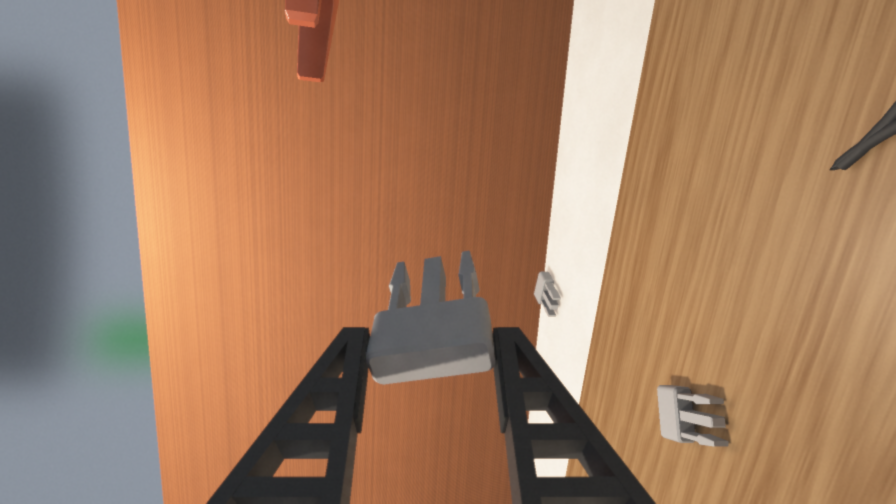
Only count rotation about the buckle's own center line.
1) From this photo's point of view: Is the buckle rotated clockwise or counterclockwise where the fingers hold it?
Counterclockwise

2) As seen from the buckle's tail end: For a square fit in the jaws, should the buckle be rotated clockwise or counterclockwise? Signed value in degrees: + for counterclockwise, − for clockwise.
-12

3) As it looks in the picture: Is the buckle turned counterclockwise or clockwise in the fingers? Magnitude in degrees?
Counterclockwise, 12°

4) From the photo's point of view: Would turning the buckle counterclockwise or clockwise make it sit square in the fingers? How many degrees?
Clockwise, 12°
